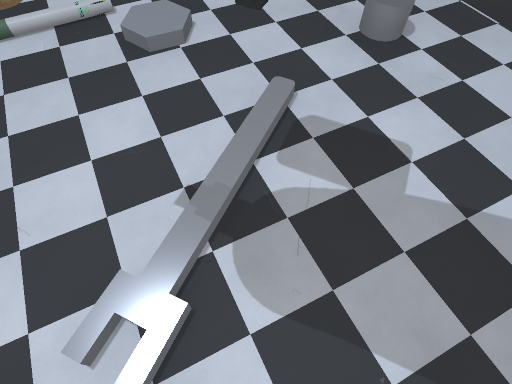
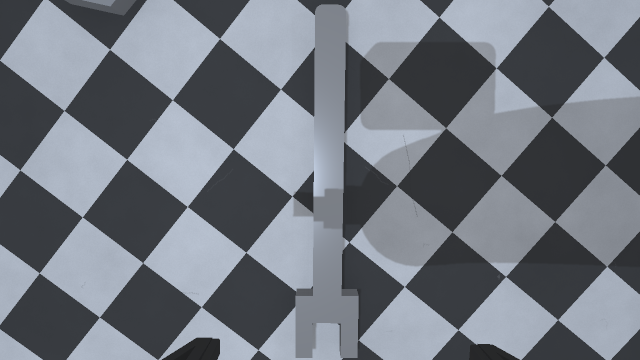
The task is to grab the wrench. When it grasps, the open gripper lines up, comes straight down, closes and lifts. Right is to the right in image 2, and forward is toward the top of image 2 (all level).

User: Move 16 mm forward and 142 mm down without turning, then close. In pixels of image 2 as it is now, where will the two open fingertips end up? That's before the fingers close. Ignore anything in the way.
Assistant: [278, 203] and [377, 206]

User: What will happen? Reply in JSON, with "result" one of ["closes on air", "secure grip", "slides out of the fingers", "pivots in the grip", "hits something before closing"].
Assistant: {"result": "secure grip"}

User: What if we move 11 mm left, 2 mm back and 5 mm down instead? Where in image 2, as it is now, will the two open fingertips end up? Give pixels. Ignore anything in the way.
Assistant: [188, 343] and [423, 349]

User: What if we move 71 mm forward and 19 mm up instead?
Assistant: [182, 68] and [527, 80]
